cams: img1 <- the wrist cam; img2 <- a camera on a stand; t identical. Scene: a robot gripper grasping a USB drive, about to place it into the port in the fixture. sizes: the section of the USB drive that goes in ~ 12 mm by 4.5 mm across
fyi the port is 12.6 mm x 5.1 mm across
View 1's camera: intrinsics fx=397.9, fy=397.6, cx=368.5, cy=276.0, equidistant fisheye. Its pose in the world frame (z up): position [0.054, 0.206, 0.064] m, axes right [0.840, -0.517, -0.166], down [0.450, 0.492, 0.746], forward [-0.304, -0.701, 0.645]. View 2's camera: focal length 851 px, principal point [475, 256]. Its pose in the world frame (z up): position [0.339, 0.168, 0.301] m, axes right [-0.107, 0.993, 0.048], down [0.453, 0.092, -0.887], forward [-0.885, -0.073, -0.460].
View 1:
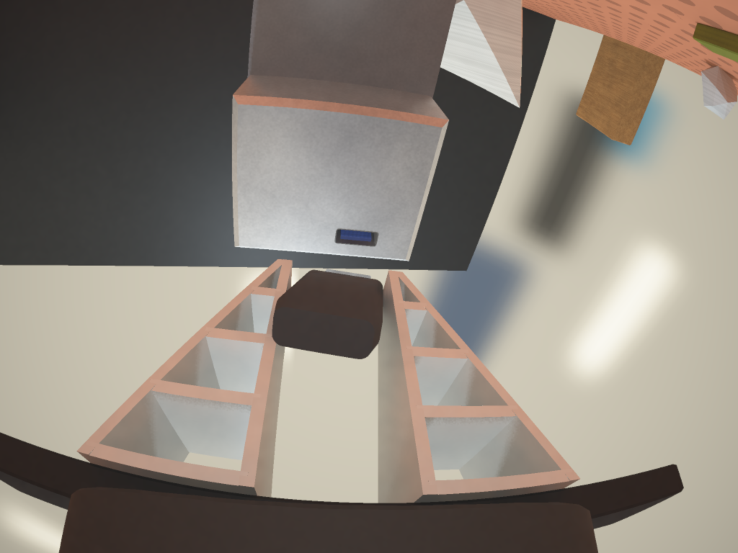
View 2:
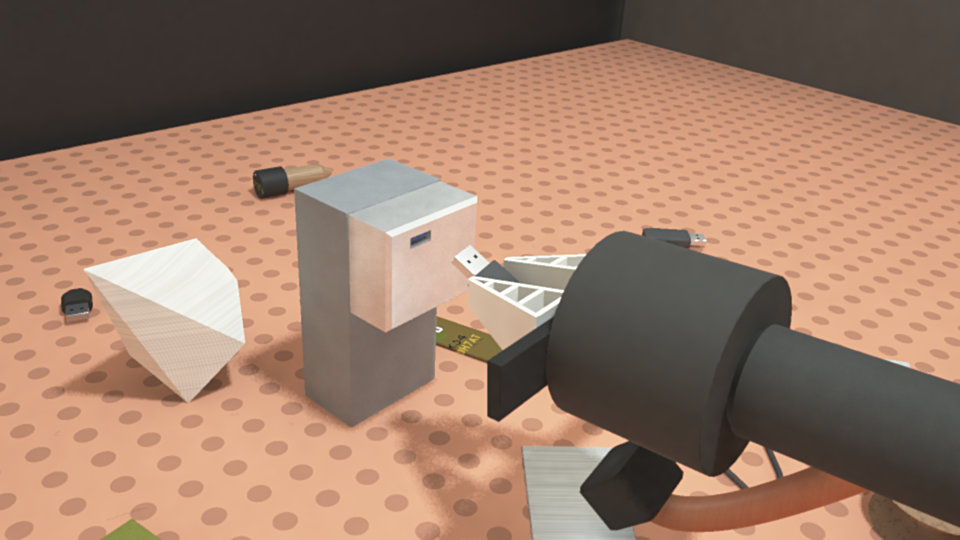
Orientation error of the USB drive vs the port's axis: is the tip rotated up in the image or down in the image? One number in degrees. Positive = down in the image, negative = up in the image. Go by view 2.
-18
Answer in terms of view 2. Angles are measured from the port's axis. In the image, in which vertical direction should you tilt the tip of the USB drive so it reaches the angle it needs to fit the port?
Down
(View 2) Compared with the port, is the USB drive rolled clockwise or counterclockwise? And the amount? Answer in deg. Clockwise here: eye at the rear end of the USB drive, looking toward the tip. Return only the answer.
0 degrees
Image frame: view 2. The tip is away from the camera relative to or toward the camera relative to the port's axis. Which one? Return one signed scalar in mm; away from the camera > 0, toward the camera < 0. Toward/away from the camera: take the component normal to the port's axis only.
3
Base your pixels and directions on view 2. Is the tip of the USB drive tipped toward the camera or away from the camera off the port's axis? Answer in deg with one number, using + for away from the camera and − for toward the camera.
-27
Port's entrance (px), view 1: [356, 237]
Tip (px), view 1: [347, 280]
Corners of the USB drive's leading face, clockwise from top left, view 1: [326, 268], [371, 275], [368, 291], [324, 284]
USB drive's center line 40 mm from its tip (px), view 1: [326, 324]
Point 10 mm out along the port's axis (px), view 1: [358, 258]
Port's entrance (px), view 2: [420, 239]
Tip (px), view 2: [460, 253]
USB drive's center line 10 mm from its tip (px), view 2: [477, 269]
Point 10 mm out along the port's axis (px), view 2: [437, 246]
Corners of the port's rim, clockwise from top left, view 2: [410, 238], [430, 229], [430, 240], [410, 248]
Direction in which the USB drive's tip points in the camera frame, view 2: [-0.73, -0.67, 0.14]
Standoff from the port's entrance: 20 mm
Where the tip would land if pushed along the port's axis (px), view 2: [426, 237]
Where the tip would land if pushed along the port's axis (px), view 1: [345, 235]
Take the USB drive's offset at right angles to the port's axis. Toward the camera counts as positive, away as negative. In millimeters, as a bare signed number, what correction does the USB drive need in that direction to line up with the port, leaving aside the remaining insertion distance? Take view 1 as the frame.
-1
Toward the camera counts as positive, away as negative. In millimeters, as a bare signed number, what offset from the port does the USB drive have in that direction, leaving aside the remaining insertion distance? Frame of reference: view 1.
1
